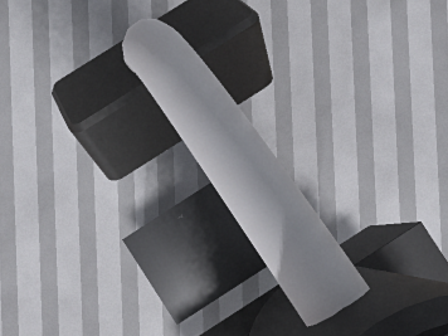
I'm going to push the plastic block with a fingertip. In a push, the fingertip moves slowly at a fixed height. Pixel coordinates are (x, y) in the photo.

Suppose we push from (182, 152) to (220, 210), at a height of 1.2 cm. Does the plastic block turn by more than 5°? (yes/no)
yes
